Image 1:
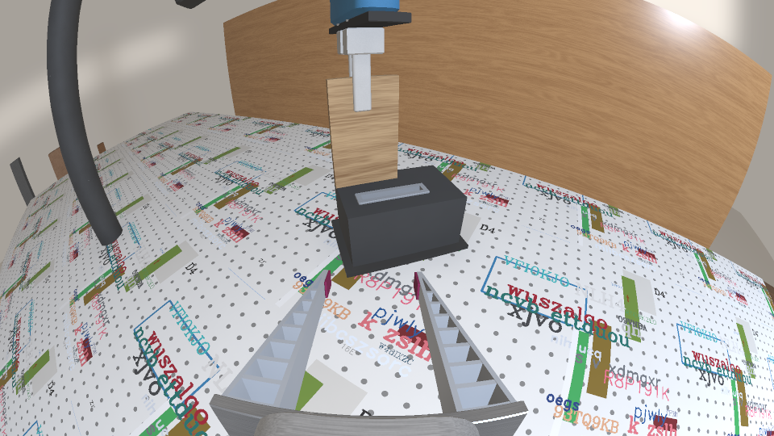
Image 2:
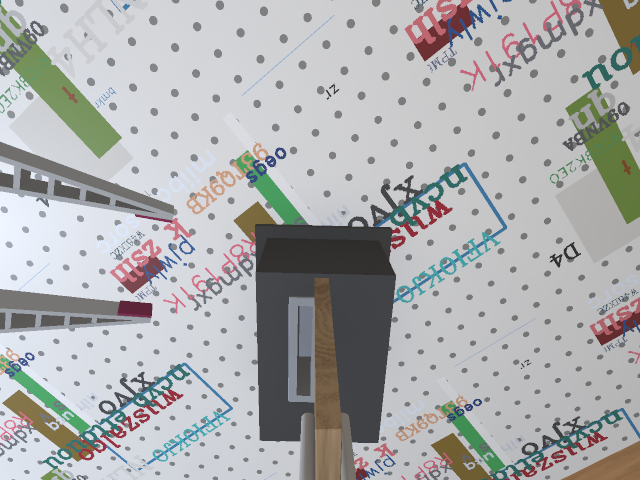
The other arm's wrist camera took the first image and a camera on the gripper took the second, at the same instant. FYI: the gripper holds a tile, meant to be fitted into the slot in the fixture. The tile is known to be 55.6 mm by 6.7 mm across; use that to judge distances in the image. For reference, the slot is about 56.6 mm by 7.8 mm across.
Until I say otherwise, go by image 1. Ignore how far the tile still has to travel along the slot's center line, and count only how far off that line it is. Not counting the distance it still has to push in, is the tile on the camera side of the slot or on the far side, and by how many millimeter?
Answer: On the far side, 2 mm.
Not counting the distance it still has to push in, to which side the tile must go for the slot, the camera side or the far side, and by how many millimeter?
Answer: To the camera side, 2 mm.
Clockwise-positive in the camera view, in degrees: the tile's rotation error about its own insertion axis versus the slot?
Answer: -1.5°
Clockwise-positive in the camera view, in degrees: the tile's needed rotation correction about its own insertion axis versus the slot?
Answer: 1.5°
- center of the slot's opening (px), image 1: (392, 192)
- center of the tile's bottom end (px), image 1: (366, 181)
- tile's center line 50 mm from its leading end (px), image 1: (364, 126)
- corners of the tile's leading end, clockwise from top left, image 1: (334, 185), (394, 174), (397, 178), (336, 188)
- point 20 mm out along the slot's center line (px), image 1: (392, 172)
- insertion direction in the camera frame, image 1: [0.00, 0.81, 0.58]
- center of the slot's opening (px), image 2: (304, 352)
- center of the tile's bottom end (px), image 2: (321, 329)
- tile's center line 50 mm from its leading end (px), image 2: (323, 401)
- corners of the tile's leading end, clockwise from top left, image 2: (314, 277), (328, 277), (327, 375), (314, 375)
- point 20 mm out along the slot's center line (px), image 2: (303, 377)
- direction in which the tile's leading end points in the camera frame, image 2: [0.00, -0.33, 0.94]
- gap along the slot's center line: 11 mm
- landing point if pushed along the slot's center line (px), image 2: (320, 318)
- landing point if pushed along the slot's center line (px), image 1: (366, 191)
